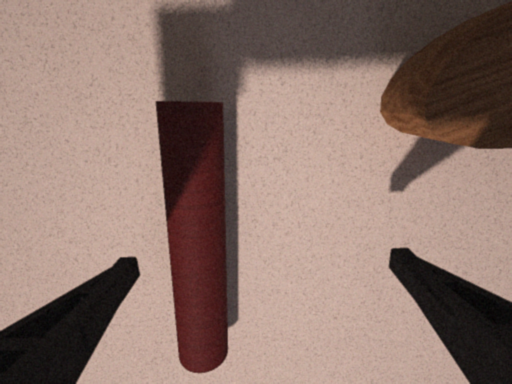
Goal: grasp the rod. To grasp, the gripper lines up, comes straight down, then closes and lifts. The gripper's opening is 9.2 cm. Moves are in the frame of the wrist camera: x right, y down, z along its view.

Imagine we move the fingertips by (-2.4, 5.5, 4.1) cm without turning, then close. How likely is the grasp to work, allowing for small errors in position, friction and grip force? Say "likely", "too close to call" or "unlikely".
too close to call
